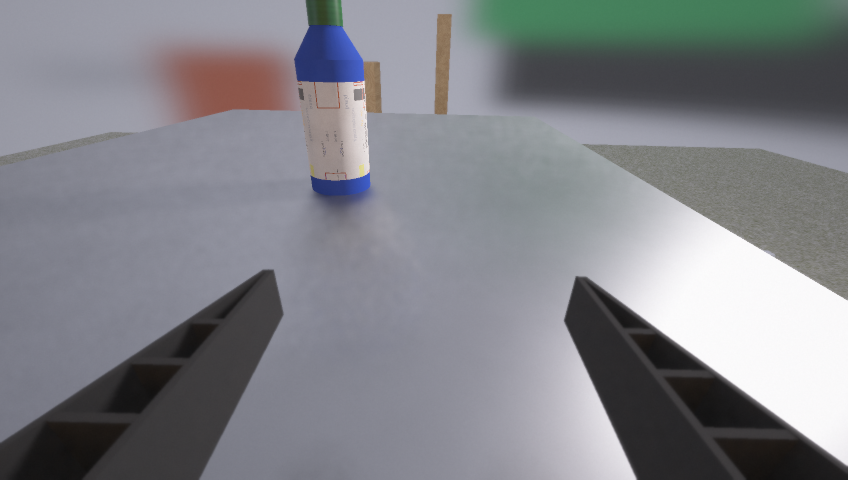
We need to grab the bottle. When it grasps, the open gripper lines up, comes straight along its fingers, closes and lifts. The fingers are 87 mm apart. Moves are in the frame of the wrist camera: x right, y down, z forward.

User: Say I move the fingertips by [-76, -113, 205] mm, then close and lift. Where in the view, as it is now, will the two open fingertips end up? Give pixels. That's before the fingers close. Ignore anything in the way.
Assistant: [291, 131] and [387, 133]

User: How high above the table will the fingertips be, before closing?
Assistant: 55 mm

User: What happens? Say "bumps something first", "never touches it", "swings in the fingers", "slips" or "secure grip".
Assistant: slips

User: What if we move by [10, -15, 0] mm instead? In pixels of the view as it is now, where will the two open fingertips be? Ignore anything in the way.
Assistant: [312, 242] and [602, 248]

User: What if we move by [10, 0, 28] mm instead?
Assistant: [335, 281] and [563, 286]

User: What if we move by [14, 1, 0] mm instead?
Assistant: [324, 295] and [614, 302]

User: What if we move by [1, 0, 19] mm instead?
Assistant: [304, 284] and [549, 290]

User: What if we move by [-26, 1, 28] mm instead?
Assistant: [241, 282] and [468, 288]

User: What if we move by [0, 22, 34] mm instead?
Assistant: [314, 334] and [533, 339]

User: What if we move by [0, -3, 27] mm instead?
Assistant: [309, 274] and [539, 279]
